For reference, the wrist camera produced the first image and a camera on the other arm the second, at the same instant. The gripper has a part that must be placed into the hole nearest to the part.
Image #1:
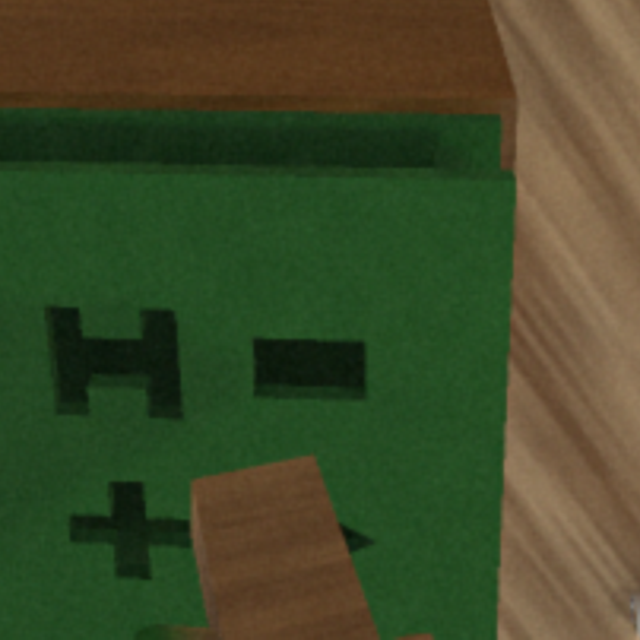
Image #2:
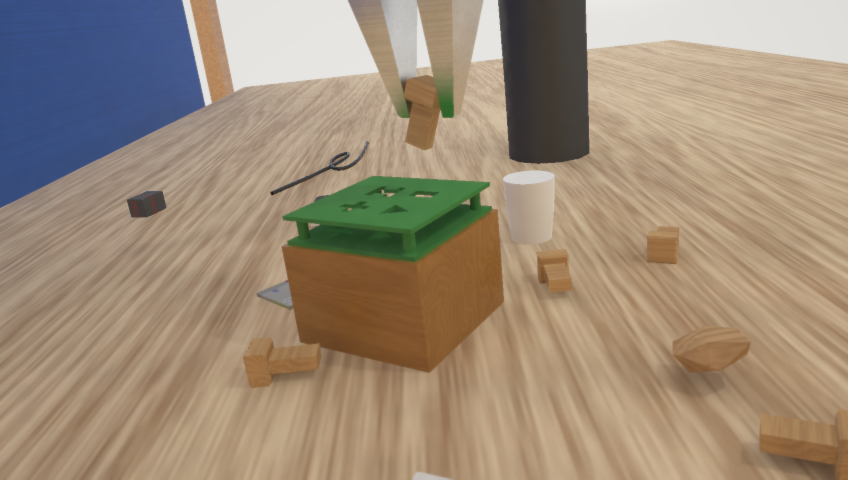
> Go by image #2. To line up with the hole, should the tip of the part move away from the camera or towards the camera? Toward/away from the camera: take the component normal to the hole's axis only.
Towards
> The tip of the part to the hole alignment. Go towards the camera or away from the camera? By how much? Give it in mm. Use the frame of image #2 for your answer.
6.2 mm towards
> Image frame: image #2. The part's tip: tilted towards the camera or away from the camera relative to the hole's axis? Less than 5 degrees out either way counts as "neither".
Away
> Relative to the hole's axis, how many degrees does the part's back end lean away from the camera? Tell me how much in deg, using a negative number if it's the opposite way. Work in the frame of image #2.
-10
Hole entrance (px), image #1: (308, 369)
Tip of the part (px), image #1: (253, 497)
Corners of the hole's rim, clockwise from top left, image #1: (250, 337), (365, 341), (365, 401), (253, 397)
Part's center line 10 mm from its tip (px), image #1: (282, 603)
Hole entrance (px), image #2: (423, 194)
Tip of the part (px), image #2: (418, 145)
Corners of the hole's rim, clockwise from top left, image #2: (407, 195), (417, 190), (439, 192), (430, 197)
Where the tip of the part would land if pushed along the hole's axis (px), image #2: (423, 190)
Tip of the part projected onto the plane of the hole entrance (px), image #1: (275, 327)
